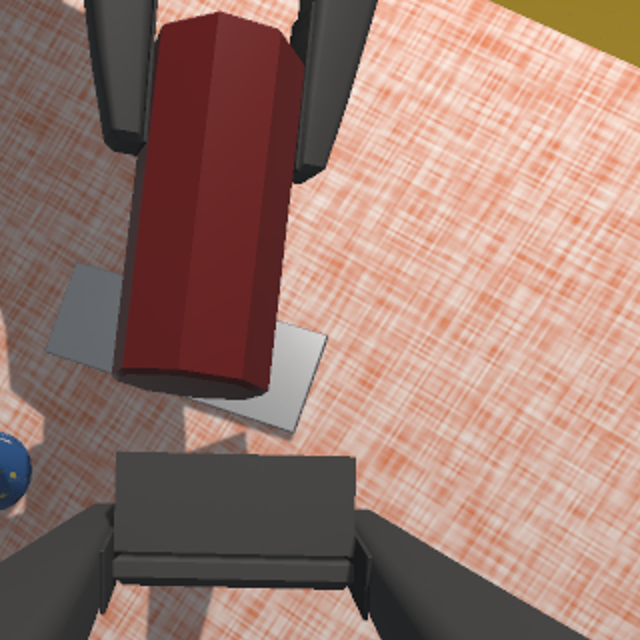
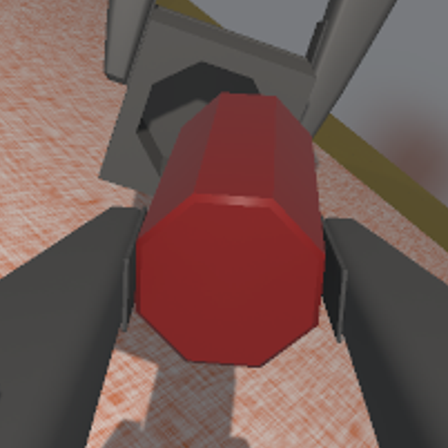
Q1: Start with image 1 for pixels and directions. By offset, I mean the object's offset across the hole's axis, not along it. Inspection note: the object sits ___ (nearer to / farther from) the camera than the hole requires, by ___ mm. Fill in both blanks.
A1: Nearer to, 1.3 mm
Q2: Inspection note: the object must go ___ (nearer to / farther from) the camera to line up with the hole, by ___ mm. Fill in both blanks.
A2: Farther from, 1.3 mm
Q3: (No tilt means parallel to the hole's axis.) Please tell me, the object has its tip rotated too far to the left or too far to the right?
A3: Too far to the left.
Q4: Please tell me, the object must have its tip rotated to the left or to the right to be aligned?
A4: To the right.
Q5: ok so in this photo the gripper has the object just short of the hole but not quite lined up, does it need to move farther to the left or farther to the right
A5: farther to the right
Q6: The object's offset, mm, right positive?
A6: -10.6 mm
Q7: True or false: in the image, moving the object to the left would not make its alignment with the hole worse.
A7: False
